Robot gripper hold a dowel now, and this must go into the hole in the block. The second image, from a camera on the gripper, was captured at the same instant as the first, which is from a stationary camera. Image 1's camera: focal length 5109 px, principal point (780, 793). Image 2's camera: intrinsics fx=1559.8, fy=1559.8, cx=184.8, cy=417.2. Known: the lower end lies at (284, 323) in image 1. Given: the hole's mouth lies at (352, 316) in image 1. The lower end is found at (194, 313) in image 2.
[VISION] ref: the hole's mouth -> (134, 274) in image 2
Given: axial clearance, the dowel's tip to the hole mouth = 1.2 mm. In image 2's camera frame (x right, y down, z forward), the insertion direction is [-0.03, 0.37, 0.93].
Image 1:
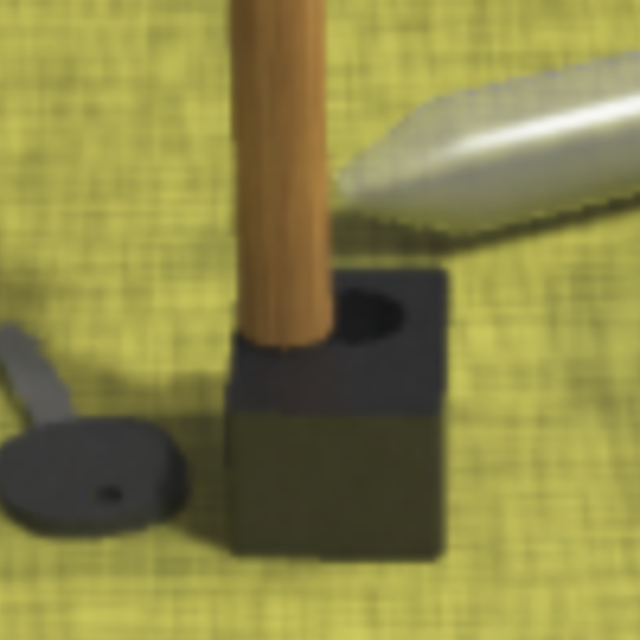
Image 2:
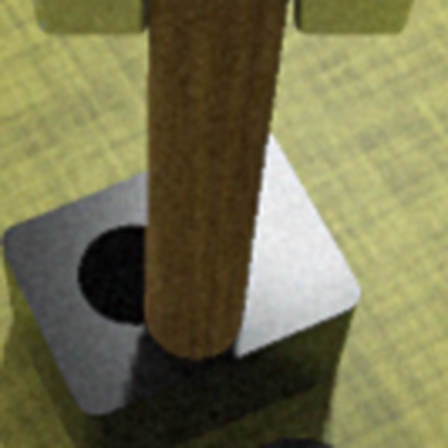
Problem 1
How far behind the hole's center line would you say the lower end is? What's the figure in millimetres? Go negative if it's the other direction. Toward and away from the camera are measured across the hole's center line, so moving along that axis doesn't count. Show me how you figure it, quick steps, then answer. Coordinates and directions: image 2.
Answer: Image 2: lower end at (194, 313), hole at (134, 274)
Image 1: lower end at (284, 323), hole at (352, 316)
Let g be the gap along the axis, d the offset away from image 2's camera, and s the offset to the right in image 2
s ≈ 7.5 mm
In image 2 it looks -4.7 mm out along the axis: 0.46 g + 0.89 d - 0.04 s = -4.7
In image 1 it looks -0.8 mm out along the axis: 0.86 g - 0.25 d - 0.44 s = -0.8
Solving: g = 1.3 mm, d = -5.6 mm
So: -5.6
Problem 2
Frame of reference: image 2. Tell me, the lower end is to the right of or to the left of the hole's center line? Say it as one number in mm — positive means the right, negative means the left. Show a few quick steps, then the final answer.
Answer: Lower end at (194, 313), hole at (134, 274)
Gap along the axis ≈ 1.2 mm
Pushed straight in, it lands at (194, 317)
Its miss has a component of 61.3 px to the right
Scale that way ≈ 8.19 px/mm
Offset = 61.3 / 8.19 = 7.5 mm
So: +7.5
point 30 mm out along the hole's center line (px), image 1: (348, 108)
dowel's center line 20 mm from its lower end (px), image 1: (281, 185)
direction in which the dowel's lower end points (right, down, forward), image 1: [-0.03, 0.81, 0.58]
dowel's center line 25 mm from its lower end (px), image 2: (202, 210)
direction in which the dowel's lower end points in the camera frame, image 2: [-0.03, 0.37, 0.93]
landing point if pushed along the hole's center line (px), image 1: (285, 331)
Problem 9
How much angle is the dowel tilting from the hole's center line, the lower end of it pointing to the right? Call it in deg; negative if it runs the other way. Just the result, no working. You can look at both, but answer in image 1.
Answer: 0
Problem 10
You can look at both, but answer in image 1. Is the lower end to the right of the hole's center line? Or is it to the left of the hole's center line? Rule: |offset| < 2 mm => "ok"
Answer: left
